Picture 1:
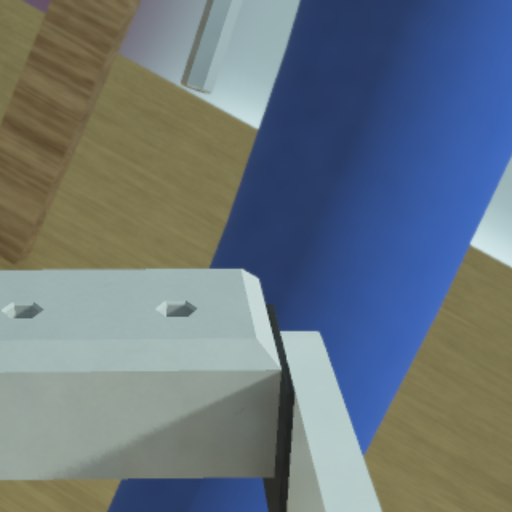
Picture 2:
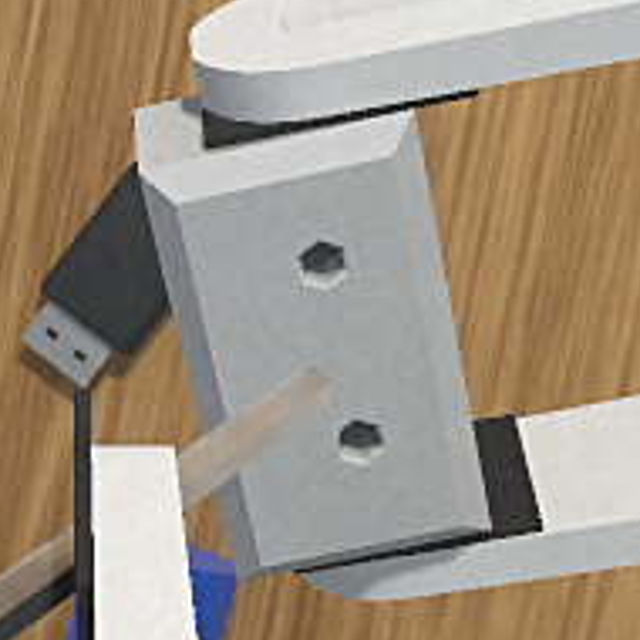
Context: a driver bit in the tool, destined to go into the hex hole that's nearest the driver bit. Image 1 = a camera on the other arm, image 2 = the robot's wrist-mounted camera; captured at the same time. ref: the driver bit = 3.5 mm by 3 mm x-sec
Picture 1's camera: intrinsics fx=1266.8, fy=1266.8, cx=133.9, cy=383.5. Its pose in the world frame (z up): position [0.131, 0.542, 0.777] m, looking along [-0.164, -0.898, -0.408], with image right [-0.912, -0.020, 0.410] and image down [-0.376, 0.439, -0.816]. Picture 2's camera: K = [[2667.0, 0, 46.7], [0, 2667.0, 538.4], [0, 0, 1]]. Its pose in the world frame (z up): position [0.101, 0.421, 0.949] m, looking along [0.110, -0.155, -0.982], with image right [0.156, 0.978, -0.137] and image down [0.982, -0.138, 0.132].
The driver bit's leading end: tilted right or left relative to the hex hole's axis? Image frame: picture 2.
right
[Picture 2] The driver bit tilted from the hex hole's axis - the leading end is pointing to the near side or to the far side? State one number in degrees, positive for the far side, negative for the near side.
19
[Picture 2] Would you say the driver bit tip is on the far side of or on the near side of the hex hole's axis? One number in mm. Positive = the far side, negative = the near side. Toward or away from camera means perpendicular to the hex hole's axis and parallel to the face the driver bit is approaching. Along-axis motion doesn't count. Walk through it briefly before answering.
Picture 2: leading end at (313, 388), hex hole at (322, 265)
Picture 1: leading end at (195, 89), hex hole at (176, 308)
Let g be the gap along the axis, d the offset away from picture 2's camera, and s the offset to the right in picture 2
s ≈ -2.6 mm
In picture 2 it looks 8.8 mm out along the axis: 0.43 g + 0.9 d + 0.01 s = 8.8
In picture 1 it looks 22.6 mm out along the axis: 0.9 g - 0.02 d - 0.44 s = 22.6
Solving: g = 23.8 mm, d = -1.6 mm
Answer: -1.6
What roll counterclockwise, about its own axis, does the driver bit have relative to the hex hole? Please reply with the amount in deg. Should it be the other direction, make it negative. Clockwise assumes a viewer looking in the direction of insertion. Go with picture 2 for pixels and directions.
-13
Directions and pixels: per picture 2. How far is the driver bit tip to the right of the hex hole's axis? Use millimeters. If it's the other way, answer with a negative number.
-2.6
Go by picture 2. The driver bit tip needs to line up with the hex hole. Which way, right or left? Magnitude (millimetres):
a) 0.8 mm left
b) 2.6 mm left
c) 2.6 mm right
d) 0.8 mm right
c
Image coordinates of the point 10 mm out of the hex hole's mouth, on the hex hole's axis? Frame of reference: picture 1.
(178, 224)
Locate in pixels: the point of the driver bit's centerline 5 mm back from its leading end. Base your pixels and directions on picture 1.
(211, 42)
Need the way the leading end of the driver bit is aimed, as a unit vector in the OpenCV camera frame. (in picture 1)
[-0.31, 0.94, 0.16]
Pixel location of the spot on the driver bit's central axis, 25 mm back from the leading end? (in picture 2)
(201, 467)
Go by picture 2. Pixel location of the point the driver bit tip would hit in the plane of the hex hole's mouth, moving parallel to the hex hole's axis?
(288, 253)
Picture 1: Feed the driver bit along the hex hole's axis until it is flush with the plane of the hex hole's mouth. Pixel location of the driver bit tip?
(190, 298)
